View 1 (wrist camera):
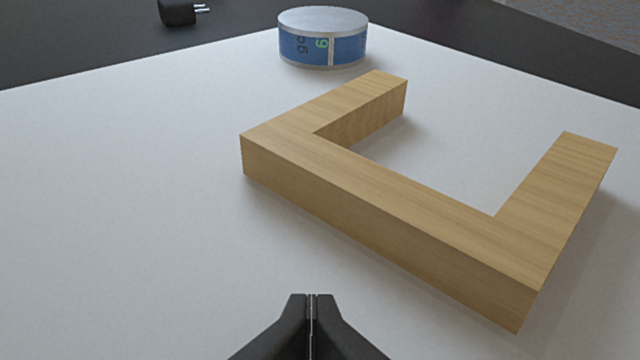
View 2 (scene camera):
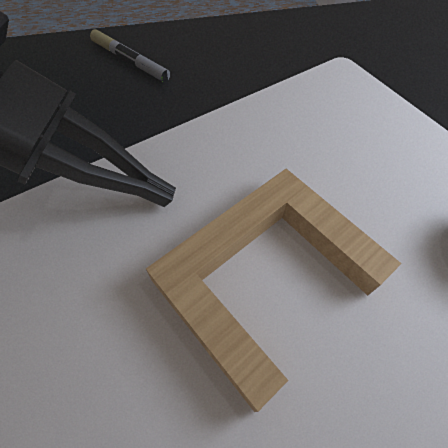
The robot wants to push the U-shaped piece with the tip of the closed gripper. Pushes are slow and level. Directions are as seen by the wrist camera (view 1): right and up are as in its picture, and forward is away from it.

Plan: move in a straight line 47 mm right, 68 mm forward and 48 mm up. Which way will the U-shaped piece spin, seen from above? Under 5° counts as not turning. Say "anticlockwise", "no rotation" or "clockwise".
no rotation

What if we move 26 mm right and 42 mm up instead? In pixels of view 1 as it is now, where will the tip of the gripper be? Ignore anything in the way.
[380, 204]

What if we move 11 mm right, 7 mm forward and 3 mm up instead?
[339, 304]

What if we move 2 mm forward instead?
[311, 315]

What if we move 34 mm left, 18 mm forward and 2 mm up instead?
[230, 297]

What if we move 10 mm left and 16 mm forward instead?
[287, 304]
